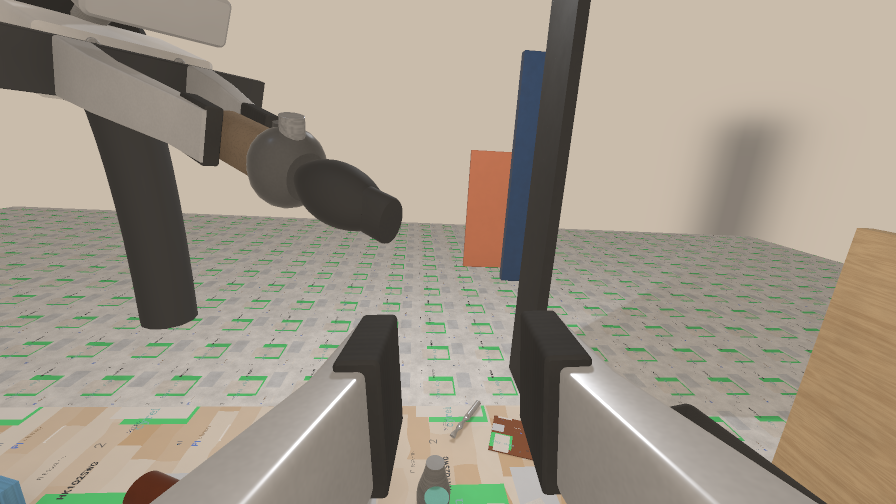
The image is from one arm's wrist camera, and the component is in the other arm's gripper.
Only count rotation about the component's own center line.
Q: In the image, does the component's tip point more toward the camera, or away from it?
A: Toward

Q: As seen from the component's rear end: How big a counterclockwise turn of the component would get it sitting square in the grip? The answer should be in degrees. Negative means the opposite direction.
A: 11
